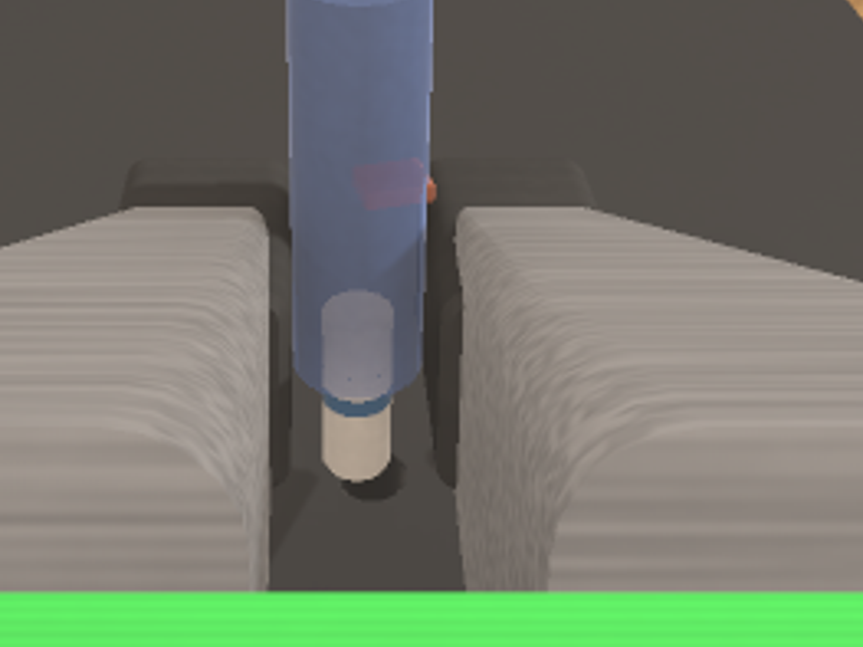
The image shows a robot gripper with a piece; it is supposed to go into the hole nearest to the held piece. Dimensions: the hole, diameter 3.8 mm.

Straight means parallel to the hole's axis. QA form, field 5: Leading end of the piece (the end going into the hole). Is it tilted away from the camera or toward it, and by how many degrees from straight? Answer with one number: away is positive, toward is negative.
-9.4°
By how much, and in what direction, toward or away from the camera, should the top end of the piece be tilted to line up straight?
9.4° toward the camera
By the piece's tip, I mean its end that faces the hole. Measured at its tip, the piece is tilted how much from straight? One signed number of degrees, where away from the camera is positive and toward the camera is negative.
-9.4°
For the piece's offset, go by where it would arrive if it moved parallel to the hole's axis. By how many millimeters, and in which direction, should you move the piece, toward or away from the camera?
3.5 mm away from the camera
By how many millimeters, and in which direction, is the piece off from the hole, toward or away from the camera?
3.5 mm toward the camera
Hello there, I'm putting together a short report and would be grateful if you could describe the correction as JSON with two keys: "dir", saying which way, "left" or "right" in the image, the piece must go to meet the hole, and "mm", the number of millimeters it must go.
{"dir": "right", "mm": 0.8}
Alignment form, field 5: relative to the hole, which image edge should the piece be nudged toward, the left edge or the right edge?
Right edge
